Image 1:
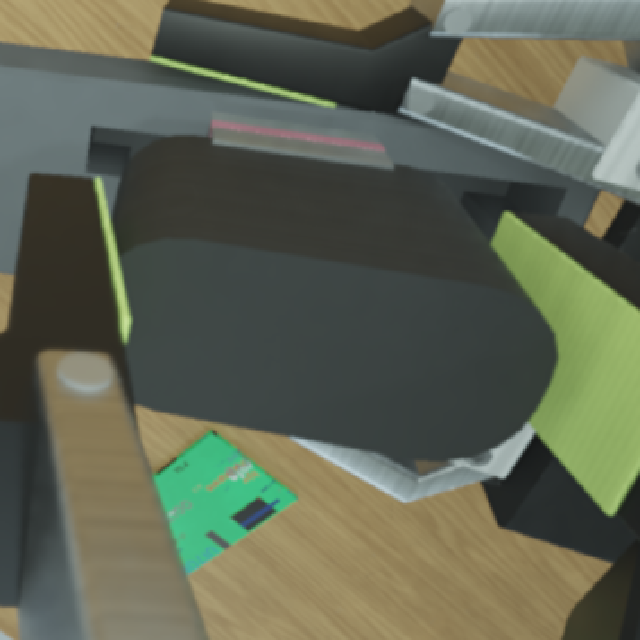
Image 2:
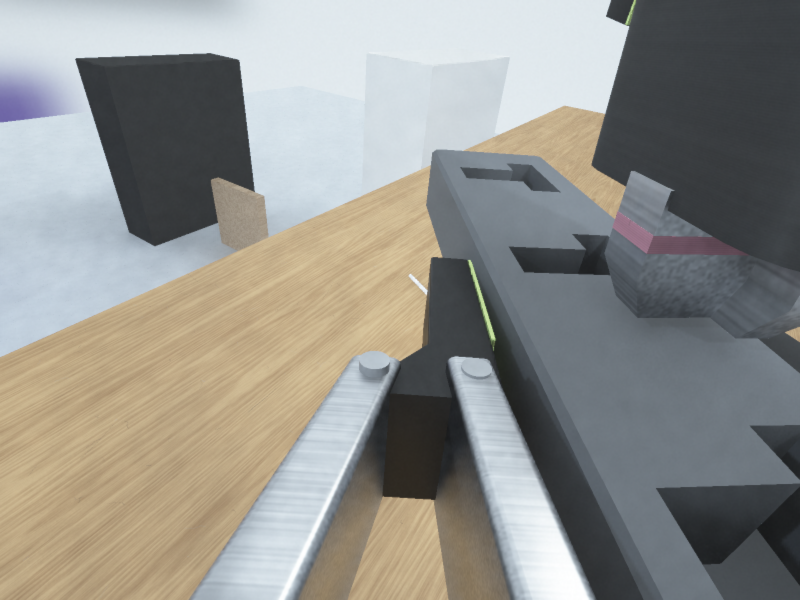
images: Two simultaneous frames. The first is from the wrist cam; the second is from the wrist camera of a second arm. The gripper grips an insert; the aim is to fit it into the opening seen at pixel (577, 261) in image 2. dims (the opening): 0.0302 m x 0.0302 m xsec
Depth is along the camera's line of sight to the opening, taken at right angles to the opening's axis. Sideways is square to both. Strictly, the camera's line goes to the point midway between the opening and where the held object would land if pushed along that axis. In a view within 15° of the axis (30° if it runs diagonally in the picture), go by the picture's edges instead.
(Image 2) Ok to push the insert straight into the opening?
No. Tilt the insert's back end 3 degrees right, pivoting on its tip. Move the insert 20.9 mm left and 11.2 mm away from the camera. Then slide it straight in.
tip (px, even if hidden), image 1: (269, 179)
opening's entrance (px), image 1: (153, 204)
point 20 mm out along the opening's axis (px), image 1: (153, 245)
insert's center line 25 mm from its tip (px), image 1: (282, 235)
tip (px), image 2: (676, 306)
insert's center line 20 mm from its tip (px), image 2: (722, 205)
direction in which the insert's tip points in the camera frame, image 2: [-0.06, 0.85, 0.52]
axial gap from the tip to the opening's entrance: 2.6 mm
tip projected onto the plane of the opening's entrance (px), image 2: (670, 317)
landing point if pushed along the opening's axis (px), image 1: (268, 175)
